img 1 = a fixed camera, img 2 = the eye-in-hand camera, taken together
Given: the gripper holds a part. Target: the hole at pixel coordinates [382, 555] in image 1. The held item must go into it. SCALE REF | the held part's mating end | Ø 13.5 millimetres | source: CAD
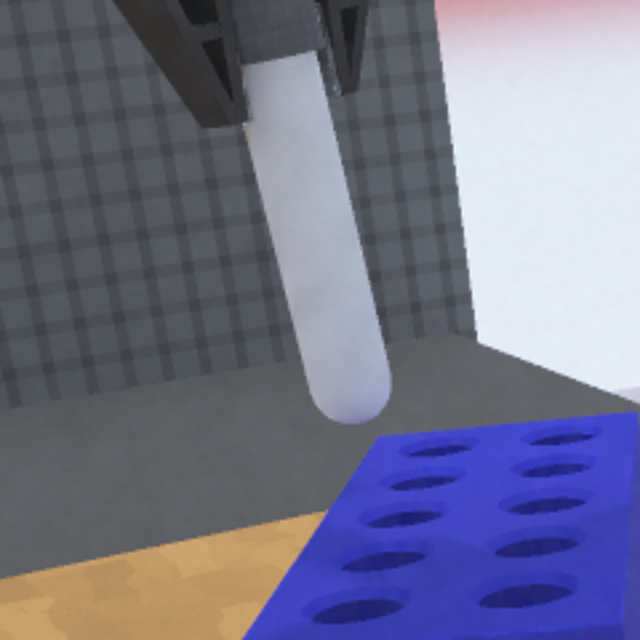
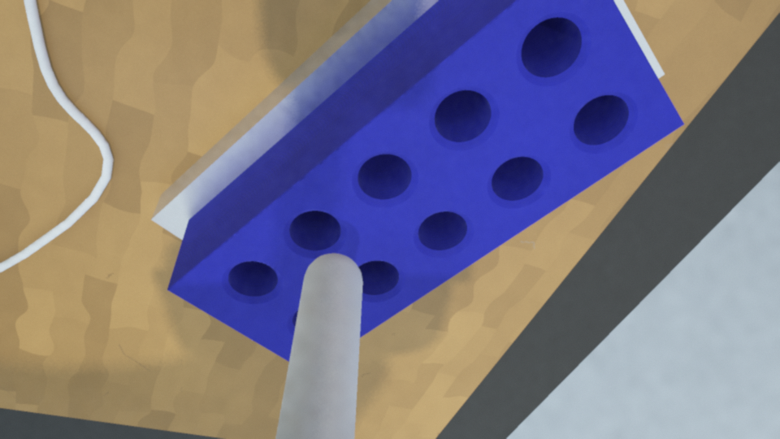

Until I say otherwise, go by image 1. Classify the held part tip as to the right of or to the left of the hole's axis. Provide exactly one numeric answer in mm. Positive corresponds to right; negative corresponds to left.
-0.3

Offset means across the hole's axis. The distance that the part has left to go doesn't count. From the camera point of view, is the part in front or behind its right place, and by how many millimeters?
Behind, 9.4 mm

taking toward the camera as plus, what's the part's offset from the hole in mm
-9.4 mm

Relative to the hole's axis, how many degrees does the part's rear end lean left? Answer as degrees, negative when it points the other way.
5

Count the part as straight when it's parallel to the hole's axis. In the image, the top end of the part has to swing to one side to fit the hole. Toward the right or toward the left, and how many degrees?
Toward the right, 5°

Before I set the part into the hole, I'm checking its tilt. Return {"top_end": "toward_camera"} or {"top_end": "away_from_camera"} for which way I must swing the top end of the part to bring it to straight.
{"top_end": "away_from_camera"}

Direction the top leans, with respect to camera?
Toward the camera.
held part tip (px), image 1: (359, 421)
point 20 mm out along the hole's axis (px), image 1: (364, 437)
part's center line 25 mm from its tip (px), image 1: (324, 273)
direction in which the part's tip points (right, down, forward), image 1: [0.18, 0.90, 0.39]
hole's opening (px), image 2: (315, 234)
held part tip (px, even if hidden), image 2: (335, 263)
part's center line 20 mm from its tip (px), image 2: (328, 326)
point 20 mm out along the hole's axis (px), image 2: (314, 285)
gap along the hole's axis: 20.8 mm
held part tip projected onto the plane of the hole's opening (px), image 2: (333, 211)
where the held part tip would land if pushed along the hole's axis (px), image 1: (378, 540)

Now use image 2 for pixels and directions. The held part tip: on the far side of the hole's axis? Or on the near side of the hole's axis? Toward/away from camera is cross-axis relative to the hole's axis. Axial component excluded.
near side

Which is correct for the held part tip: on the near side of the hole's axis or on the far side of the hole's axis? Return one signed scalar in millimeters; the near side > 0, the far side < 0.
7.9
